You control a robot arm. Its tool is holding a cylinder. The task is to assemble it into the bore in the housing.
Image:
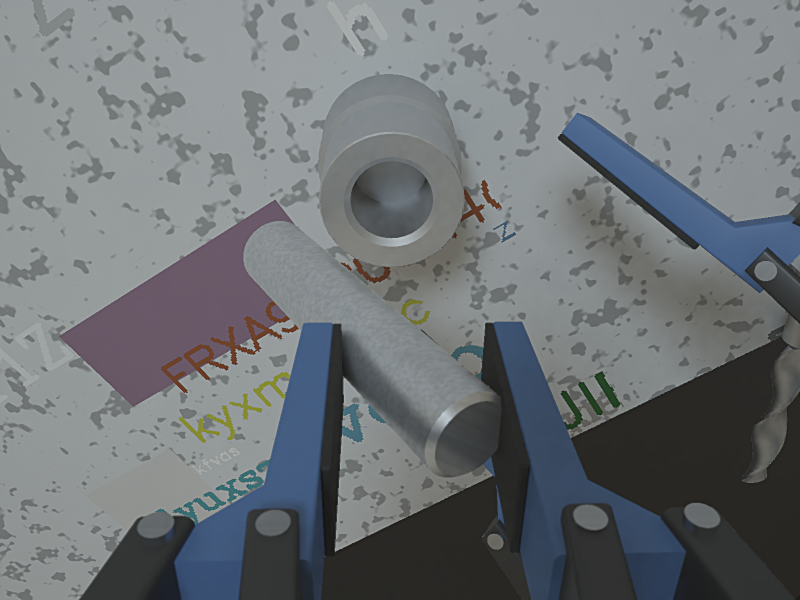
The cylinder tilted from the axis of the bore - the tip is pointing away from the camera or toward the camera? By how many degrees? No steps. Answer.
6° away
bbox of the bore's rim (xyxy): [350, 163, 433, 240]
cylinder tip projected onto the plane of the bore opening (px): (279, 230)
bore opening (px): (391, 203)
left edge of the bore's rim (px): (350, 198)
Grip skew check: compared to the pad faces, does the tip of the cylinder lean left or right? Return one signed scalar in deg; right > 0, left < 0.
-29
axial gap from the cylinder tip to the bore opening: 12.4 mm
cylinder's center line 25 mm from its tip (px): (315, 290)
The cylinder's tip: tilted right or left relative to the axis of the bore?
left
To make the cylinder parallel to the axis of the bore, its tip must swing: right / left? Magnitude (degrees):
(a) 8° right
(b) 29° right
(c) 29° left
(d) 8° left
b
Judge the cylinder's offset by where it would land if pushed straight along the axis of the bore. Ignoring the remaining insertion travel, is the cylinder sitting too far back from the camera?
Yes.
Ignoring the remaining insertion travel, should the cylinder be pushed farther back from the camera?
No.
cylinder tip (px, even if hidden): (274, 251)
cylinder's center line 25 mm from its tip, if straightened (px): (261, 300)
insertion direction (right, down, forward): [-0.04, -0.50, 0.86]
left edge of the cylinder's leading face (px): (246, 253)
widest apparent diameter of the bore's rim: 83 px
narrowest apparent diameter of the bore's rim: 77 px
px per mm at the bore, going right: 3.7
